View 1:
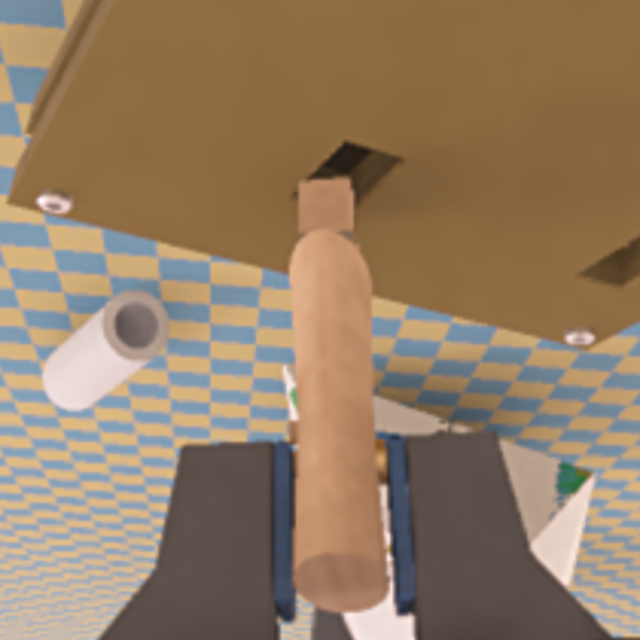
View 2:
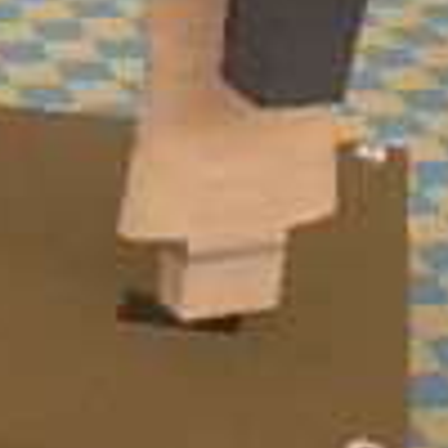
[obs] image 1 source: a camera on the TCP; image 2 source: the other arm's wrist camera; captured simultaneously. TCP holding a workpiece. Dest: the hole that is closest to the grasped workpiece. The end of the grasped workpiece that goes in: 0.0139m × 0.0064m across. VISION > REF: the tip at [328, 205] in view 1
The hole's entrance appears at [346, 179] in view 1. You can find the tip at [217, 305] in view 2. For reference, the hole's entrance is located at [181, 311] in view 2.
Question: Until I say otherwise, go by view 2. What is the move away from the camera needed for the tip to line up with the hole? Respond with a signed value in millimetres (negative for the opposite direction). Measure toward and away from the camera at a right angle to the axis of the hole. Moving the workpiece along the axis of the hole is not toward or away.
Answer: 0.3
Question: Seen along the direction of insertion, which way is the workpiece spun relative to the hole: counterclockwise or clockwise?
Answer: It's spun counterclockwise.
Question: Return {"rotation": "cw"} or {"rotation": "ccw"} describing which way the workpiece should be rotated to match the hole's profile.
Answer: {"rotation": "cw"}
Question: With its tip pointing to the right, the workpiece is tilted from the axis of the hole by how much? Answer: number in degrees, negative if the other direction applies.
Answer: 1.9
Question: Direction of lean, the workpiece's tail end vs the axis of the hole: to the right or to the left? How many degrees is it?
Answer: 1.9° left
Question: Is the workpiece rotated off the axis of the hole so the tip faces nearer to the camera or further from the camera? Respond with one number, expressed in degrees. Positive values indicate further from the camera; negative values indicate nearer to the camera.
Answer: -4.1
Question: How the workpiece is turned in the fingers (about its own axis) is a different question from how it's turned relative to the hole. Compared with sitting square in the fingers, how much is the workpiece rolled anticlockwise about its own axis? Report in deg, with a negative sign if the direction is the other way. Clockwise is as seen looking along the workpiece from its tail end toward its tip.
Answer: 3.4
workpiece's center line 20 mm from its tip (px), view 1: [334, 358]
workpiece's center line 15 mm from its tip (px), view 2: [230, 190]
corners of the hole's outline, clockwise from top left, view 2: [124, 289], [243, 303], [239, 333], [118, 318]
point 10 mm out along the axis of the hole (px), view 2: [191, 238]
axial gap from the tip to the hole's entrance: 1.6 mm
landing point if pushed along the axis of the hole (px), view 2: [215, 316]
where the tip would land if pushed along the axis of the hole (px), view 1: [329, 194]
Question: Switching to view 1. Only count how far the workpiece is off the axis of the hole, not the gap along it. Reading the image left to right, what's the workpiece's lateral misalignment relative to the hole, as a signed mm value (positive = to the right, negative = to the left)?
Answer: -2.2 mm
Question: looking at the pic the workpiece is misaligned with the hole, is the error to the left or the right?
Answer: to the left
